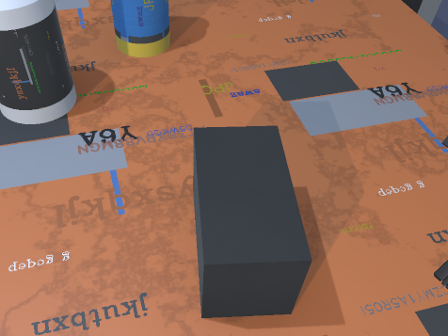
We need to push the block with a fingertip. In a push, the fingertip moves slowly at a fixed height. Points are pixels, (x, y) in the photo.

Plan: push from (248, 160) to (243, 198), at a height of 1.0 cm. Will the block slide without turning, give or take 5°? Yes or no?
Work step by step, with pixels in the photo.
In the photo, it goes mostly down.
The center of mass is at (240, 218). Projected to the push's height, it's at (238, 236).
The push's line passes through the center of mass.
Pushing down, through the center of mass, slides it with almost no turn.
Answer: Yes
